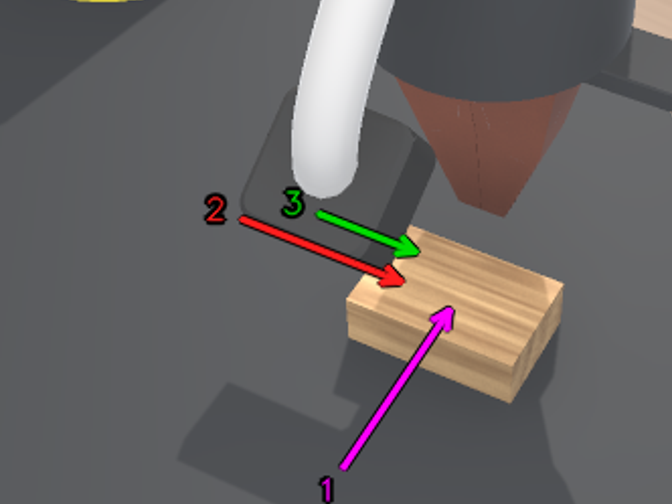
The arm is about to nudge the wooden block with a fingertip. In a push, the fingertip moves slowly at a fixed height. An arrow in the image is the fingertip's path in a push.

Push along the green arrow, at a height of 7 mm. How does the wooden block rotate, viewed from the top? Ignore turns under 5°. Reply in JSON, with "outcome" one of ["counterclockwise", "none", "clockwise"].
{"outcome": "clockwise"}
